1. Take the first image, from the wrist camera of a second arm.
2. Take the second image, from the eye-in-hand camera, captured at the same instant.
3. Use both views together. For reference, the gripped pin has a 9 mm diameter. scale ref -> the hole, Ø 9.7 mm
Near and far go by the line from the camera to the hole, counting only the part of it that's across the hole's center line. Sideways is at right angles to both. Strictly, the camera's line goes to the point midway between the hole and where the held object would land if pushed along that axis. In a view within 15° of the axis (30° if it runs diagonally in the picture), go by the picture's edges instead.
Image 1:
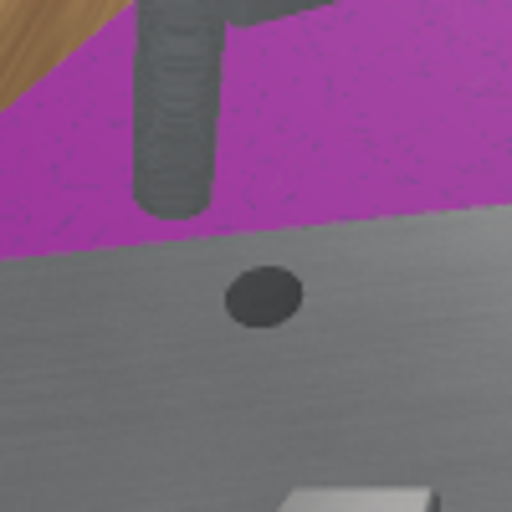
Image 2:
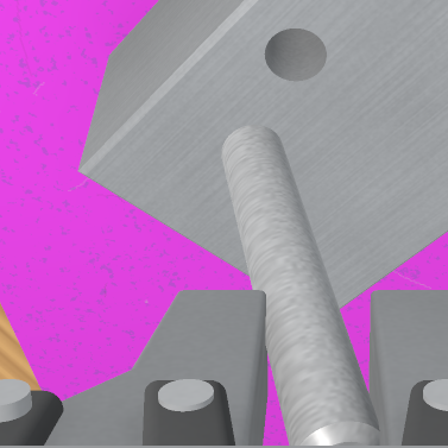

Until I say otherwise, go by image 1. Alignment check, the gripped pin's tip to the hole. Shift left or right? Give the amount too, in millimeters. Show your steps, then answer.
Leading end at (172, 197), hole at (264, 296)
Gap along the axis ≈ 17.9 mm
Pushed straight in, it lands at (204, 292)
Its miss has a component of 55.5 px left
Scale that way ≈ 8.21 px/mm
Offset = 55.5 / 8.21 = 6.8 mm
Answer: 6.8 mm right
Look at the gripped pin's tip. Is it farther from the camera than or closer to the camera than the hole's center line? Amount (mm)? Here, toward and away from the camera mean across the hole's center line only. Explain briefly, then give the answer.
Image 1: leading end at (172, 197), hole at (264, 296)
Image 2: leading end at (251, 148), hole at (295, 55)
Let g be the gap along the axis, d the offset away from image 1's camera, and s the offset to the right in image 1
s ≈ -6.8 mm
In image 1 it looks 13.8 mm out along the axis: 0.63 g + 0.78 d + 0.02 s = 13.8
In image 2 it looks 13.5 mm out along the axis: 0.55 g - 0.39 d - 0.74 s = 13.5
Solving: g = 17.8 mm, d = 3.5 mm
Answer: 3.5 mm farther
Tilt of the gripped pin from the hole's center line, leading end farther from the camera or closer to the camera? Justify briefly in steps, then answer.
If it were straight, the gripped pin would be seen about 43° from end-on
It's seen about 39° from end-on
Its tail end leans 43 - 39 = 4° closer to the camera, so its leading end points farther from the camera
Answer: Farther
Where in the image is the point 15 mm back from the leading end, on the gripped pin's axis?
(176, 109)
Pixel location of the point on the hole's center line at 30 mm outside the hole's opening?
(215, 129)
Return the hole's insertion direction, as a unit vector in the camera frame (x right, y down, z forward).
[0.01, 0.55, 0.83]
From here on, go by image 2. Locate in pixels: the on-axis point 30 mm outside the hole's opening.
(292, 180)
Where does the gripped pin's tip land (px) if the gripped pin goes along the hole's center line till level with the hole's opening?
(256, 77)
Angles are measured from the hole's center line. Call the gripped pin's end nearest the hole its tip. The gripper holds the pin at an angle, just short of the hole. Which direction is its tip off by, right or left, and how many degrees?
Left, 10 degrees
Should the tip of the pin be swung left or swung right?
It should be swung right.
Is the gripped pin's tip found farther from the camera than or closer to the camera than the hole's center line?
Farther
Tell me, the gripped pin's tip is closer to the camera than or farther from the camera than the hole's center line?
Farther
